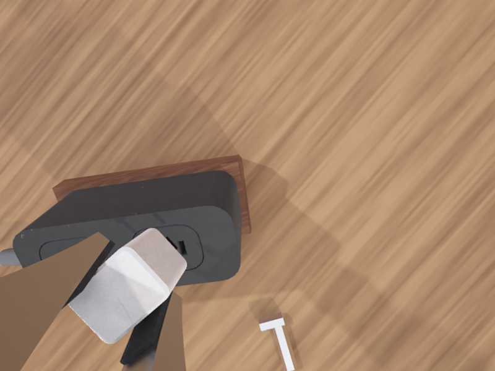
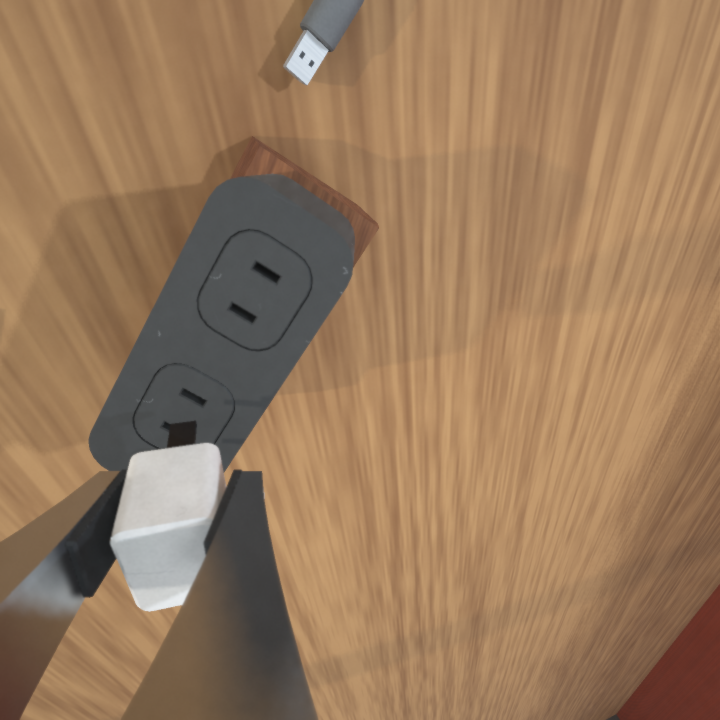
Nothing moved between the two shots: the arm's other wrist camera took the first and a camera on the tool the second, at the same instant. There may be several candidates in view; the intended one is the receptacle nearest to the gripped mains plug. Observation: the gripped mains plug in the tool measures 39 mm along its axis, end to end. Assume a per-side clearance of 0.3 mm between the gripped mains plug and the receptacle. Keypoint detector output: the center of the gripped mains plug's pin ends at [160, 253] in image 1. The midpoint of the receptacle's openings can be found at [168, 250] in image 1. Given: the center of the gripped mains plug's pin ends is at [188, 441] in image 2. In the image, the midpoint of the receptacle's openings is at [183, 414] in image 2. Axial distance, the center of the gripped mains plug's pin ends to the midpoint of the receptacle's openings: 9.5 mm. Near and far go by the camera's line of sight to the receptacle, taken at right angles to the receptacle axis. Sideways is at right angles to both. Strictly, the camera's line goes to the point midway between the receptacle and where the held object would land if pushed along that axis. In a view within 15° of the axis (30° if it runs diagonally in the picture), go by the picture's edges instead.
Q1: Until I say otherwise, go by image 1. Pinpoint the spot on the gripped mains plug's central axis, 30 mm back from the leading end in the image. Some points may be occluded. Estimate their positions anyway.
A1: [129, 284]

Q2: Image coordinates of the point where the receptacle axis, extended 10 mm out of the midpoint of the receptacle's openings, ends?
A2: [162, 264]

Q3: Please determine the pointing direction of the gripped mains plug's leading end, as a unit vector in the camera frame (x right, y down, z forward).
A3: [0.04, -0.11, 0.99]

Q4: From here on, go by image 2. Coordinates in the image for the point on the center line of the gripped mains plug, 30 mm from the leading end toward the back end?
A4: [178, 534]

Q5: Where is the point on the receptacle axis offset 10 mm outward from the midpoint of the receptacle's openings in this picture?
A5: [170, 433]

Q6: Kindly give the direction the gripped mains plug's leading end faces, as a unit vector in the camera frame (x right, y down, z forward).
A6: [-0.24, -0.52, 0.82]

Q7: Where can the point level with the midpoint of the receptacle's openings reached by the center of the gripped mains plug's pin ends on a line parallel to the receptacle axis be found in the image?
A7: [199, 423]

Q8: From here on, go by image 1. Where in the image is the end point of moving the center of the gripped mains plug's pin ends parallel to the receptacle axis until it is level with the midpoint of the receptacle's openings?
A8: [165, 240]

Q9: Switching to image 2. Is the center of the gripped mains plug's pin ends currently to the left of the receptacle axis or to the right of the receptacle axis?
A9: right

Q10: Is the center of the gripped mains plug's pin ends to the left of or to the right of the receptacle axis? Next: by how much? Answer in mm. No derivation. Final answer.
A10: right, 5.2 mm

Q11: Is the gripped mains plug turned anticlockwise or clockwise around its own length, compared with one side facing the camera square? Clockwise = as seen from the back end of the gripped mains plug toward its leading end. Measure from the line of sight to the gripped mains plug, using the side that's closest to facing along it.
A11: anticlockwise

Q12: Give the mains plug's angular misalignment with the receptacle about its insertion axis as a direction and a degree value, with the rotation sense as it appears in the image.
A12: anticlockwise 33.5 deg

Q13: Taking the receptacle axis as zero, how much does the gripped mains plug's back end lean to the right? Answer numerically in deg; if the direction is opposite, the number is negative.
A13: +16.7

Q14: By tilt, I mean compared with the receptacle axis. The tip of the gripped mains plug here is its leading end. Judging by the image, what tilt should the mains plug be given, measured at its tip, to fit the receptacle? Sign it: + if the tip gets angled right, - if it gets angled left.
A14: 16.7°
